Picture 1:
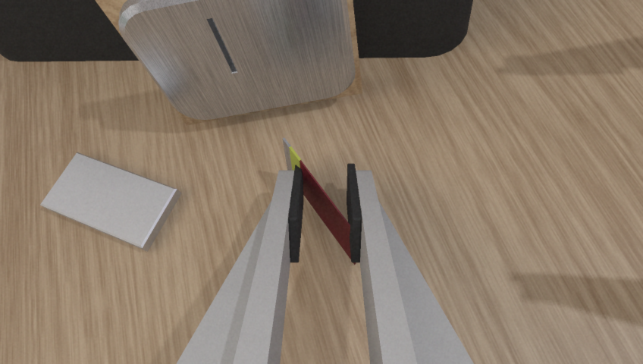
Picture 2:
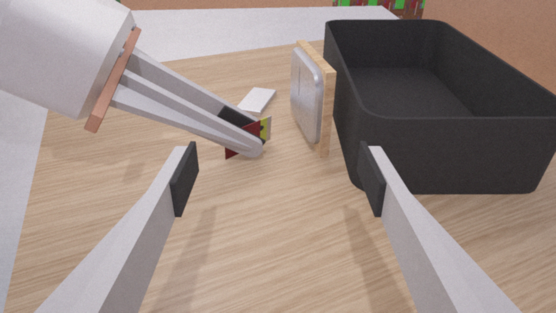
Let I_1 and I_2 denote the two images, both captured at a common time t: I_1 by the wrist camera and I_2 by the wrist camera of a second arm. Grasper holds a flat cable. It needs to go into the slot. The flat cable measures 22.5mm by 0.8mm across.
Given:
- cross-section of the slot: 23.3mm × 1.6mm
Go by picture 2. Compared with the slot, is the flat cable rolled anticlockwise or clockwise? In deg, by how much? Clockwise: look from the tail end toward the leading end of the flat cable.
Clockwise, 8°
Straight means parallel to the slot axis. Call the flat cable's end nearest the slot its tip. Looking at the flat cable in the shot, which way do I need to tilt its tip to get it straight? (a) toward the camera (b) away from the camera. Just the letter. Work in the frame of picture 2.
a
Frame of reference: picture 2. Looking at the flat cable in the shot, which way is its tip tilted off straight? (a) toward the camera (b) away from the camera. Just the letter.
b
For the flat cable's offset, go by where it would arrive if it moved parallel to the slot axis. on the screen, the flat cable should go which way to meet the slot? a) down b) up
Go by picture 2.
b
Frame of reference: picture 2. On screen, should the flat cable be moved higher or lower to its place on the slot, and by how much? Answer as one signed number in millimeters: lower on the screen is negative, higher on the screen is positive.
+31.6 mm
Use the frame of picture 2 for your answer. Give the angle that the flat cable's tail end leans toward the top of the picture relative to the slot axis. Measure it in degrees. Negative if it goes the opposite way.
-13
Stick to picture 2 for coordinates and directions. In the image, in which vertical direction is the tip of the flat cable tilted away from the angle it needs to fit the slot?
Up
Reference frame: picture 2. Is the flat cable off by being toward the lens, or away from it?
Away from the lens, 3.0 mm.
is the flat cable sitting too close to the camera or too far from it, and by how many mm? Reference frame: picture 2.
too far from the camera, 3.0 mm
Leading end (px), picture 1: (286, 157)
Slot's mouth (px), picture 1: (222, 47)
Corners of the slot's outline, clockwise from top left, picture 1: (206, 20), (211, 18), (236, 72), (232, 72)
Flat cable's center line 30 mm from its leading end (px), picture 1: (336, 224)
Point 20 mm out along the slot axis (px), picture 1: (224, 100)
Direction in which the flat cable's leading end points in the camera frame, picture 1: [-0.55, -0.72, 0.41]
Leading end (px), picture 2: (270, 127)
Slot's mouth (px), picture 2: (299, 82)
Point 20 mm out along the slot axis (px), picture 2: (273, 84)
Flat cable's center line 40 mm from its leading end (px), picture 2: (226, 147)
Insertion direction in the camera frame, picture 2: [0.97, -0.13, 0.18]
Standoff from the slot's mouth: 24.8 mm
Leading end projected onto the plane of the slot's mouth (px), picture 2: (302, 123)
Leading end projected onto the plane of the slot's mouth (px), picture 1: (280, 98)
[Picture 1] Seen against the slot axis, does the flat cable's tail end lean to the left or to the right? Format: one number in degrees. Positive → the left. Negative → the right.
-26
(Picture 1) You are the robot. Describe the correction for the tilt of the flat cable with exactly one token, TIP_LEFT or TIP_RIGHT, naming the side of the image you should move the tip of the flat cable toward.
TIP_RIGHT
